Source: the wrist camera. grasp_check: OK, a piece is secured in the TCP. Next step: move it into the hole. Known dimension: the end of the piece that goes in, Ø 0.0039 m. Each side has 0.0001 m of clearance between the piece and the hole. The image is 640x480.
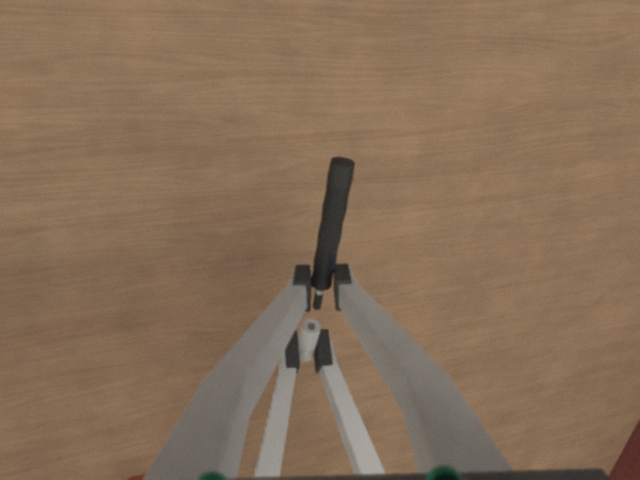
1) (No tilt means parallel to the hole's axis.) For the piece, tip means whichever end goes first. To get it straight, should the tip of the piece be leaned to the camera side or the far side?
Lean it 7° to the far side.
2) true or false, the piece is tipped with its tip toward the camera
true
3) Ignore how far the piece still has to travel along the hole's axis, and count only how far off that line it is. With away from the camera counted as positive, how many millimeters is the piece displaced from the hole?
1 mm
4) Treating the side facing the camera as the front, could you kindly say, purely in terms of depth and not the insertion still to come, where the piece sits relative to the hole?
Behind it
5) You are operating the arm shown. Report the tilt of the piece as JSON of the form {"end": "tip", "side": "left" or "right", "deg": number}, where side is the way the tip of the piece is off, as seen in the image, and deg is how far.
{"end": "tip", "side": "right", "deg": 4}
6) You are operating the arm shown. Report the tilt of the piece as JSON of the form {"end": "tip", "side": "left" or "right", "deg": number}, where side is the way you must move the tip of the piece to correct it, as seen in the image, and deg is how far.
{"end": "tip", "side": "left", "deg": 4}
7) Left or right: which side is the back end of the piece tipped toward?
Left
